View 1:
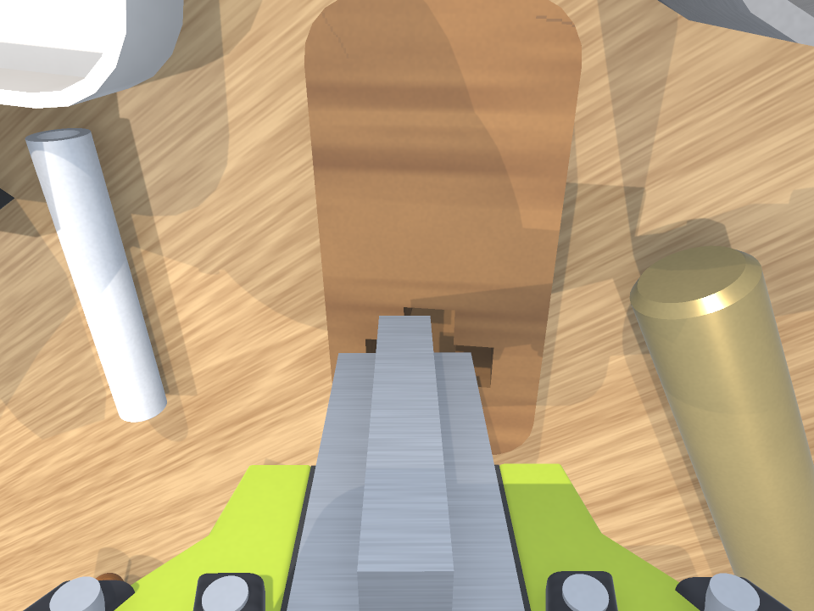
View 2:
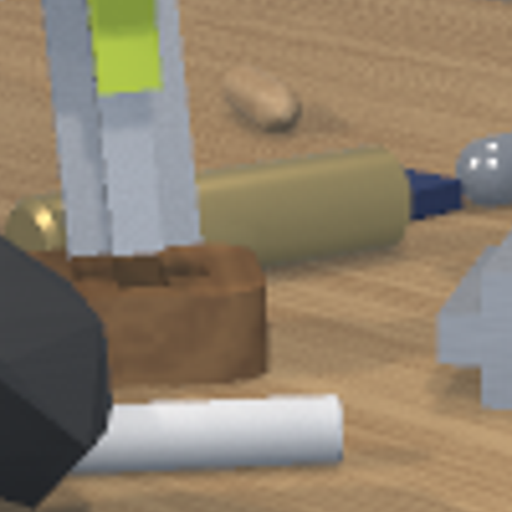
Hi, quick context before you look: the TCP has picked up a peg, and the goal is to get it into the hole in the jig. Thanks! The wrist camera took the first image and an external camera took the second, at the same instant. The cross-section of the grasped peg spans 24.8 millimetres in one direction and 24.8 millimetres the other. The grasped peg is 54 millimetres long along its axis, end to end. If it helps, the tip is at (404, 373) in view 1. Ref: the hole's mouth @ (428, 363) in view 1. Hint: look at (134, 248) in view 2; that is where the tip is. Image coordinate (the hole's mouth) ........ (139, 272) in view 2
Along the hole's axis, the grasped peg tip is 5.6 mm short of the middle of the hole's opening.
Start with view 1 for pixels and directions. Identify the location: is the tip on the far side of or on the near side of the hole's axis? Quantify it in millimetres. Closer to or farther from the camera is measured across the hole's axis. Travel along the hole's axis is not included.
0.5 mm to the near side
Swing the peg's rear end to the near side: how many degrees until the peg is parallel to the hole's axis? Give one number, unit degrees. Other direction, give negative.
-5
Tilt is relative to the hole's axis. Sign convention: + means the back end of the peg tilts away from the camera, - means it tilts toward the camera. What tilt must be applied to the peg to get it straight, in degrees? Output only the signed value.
+5
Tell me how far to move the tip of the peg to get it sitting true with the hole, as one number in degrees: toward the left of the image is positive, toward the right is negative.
-7°
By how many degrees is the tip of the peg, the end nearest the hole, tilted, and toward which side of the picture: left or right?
7° to the left
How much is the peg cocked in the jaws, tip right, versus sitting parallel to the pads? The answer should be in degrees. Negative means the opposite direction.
0
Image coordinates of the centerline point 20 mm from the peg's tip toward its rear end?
(405, 441)
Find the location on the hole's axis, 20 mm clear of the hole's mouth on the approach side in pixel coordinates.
(416, 431)
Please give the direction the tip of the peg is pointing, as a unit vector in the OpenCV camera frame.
[-0.01, -0.43, 0.90]
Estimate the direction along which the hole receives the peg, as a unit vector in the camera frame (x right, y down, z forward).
[0.13, -0.49, 0.86]
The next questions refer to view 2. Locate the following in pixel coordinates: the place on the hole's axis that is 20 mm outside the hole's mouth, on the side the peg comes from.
(137, 168)
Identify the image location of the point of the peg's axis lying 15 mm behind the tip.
(126, 169)
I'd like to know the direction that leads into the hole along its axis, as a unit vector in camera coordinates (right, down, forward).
[0.03, 0.98, 0.20]
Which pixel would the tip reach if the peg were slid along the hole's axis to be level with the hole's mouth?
(135, 277)
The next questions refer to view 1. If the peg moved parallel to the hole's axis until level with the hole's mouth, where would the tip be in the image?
(408, 357)
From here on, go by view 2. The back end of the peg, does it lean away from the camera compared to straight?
Yes
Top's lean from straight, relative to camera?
8° away from the camera.
